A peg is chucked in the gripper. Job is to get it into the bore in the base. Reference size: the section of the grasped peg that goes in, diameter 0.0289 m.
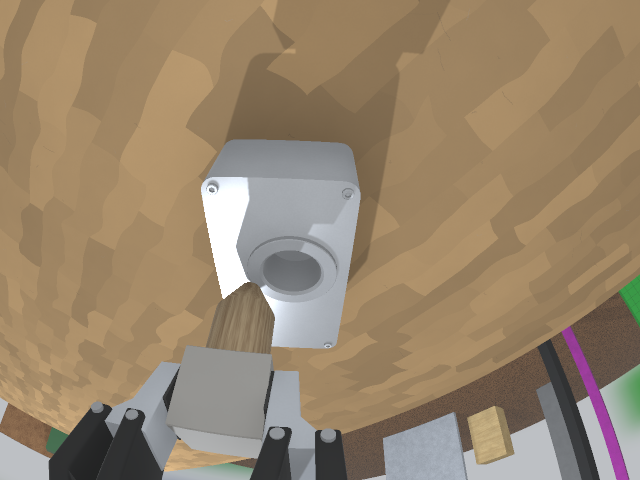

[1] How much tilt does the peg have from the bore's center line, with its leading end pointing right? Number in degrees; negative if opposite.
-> 1
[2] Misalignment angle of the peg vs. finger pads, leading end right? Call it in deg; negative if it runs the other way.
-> 1
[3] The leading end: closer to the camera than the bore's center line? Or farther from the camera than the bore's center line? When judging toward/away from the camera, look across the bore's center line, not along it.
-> farther
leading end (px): (251, 288)
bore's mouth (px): (291, 274)
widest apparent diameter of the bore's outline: 59 px
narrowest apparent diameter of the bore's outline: 41 px
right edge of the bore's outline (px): (320, 278)
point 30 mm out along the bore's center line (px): (287, 324)
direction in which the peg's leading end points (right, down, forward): [0.02, -0.65, 0.76]
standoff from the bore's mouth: 1.7 mm
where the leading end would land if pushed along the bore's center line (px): (251, 286)
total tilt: 1°
